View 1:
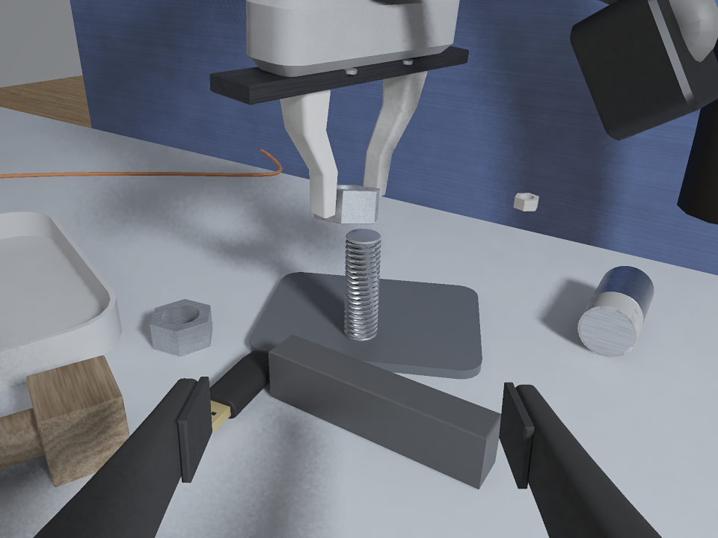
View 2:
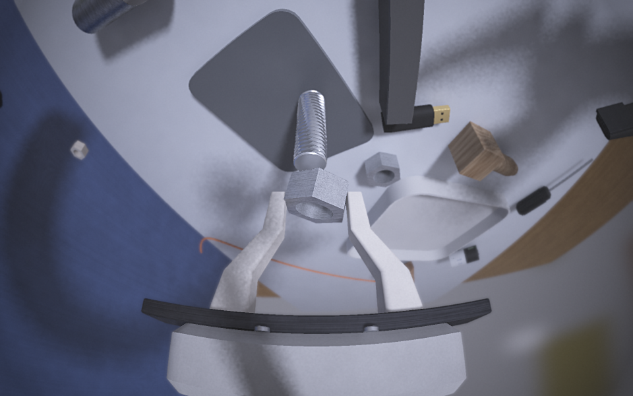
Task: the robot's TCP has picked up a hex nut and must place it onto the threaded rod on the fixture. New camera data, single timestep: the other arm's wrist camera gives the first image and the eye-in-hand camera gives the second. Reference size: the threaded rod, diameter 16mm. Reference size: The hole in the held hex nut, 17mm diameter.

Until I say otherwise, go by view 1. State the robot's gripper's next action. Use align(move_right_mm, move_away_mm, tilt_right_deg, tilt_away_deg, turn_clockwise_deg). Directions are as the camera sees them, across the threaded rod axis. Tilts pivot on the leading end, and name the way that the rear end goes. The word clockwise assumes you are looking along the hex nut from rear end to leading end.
align(7.6, -0.2, -3, -14, 0)
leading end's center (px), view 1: (346, 219)
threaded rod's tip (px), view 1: (363, 235)
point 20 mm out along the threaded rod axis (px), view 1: (364, 191)
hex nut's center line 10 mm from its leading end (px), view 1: (347, 195)
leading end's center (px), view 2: (320, 184)
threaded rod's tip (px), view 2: (310, 164)
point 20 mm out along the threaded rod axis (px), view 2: (309, 201)
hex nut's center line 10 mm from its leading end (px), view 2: (315, 204)
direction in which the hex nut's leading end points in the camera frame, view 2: [0.21, -0.88, 0.43]
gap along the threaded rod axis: 7.3 mm
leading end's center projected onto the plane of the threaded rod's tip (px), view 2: (320, 172)
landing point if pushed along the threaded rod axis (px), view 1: (346, 234)
